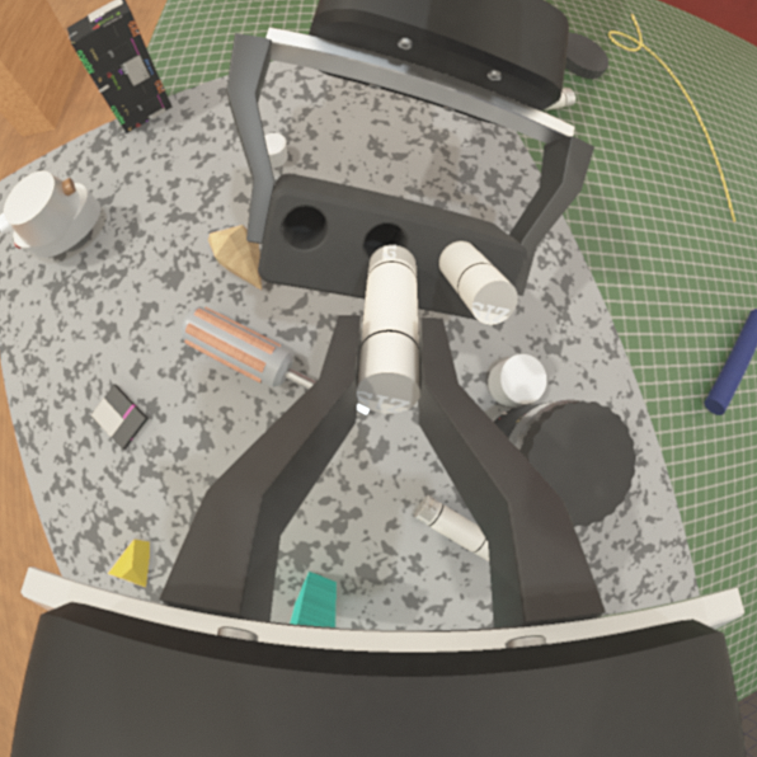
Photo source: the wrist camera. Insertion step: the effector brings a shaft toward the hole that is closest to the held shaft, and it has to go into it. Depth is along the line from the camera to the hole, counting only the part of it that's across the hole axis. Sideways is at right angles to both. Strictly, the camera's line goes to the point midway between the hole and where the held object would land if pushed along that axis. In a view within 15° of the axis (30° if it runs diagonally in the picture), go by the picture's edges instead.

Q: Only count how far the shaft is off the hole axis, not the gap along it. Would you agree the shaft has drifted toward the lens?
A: No

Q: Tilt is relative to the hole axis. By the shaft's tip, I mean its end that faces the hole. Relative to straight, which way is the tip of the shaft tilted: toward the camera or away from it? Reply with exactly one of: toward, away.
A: toward

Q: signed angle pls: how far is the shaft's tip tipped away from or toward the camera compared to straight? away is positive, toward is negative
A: -5°

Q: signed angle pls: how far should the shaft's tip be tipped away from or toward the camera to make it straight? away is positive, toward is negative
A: +5°

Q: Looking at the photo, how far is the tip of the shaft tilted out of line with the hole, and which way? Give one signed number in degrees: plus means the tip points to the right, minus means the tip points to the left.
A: 16°

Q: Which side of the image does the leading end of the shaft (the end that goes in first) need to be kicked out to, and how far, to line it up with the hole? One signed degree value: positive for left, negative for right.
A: 16°

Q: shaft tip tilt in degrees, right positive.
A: 16

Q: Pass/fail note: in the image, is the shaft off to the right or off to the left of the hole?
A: Off to the left

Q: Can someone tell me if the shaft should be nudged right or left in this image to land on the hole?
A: It should be nudged right.

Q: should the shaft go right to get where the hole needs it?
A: yes
